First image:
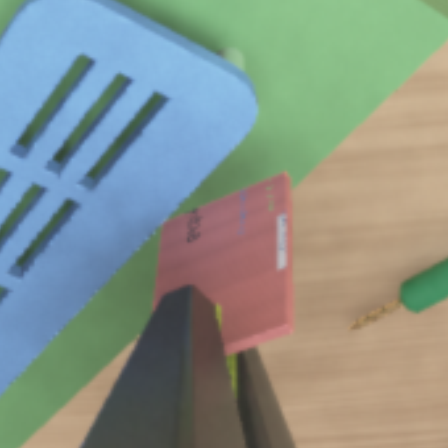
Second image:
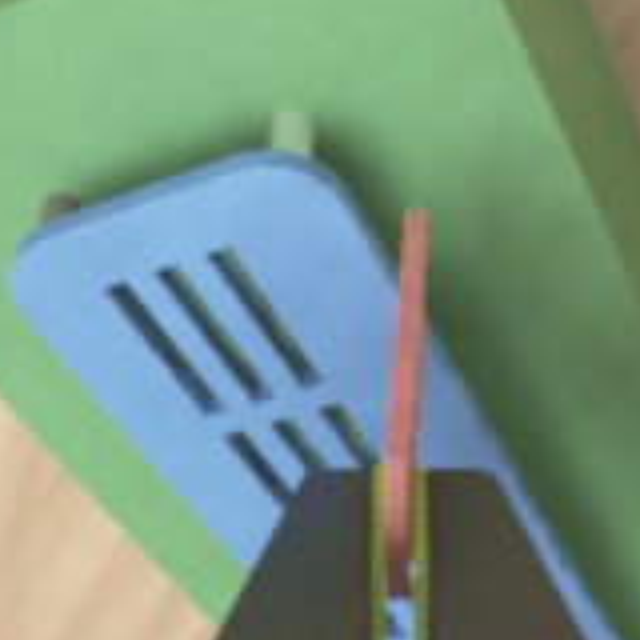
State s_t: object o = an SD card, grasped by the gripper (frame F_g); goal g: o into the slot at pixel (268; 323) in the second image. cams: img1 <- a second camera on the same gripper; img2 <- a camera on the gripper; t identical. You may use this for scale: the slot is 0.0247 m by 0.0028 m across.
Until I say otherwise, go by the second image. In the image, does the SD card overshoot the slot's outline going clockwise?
Yes.
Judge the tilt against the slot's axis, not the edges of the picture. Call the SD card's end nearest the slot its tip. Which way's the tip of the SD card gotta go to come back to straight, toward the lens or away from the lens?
Away
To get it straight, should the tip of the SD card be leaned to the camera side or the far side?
Lean it 2° to the far side.
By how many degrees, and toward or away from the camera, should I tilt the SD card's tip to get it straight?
2 degrees, away from the camera.
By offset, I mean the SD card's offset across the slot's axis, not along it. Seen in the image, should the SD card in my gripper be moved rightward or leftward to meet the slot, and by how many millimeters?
Leftward, 16.2 mm
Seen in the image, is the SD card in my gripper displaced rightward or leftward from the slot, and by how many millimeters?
Rightward, 16.2 mm
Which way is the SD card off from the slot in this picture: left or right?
right
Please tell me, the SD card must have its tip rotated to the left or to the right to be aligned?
To the left.
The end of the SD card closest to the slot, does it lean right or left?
It leans right.
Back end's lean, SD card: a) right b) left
b
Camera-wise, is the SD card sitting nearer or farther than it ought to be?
nearer
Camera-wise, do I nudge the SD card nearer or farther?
farther
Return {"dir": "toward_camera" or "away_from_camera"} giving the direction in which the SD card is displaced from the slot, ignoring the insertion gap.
{"dir": "toward_camera"}
